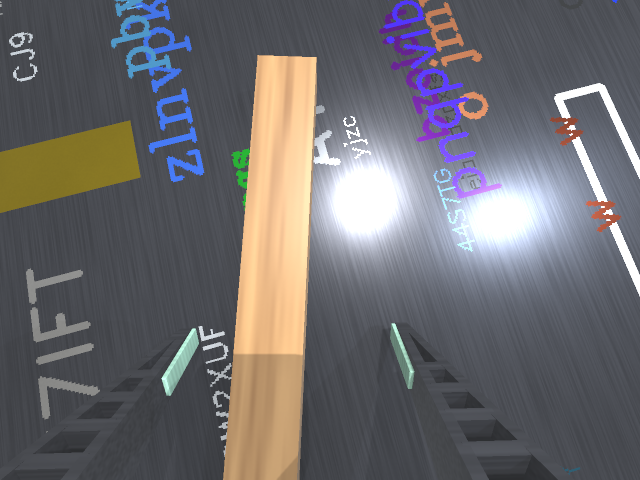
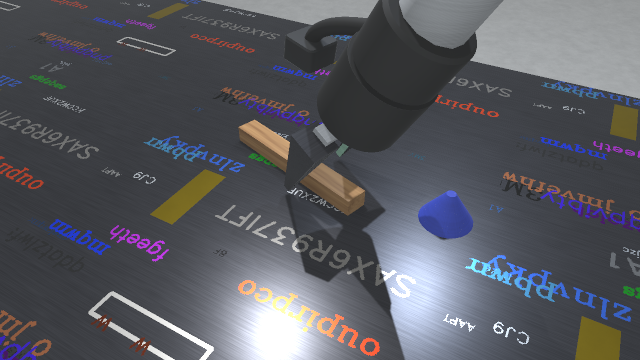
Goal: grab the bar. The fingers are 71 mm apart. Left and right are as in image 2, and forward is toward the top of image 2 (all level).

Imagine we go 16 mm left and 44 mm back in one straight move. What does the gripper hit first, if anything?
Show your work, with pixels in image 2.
Path of the gripper's tip: (314, 169) to (297, 197)
Height above the table: 7 mm to 7 mm
After 36 mm, a finger hits the bar at (324, 171).
Answer: The bar
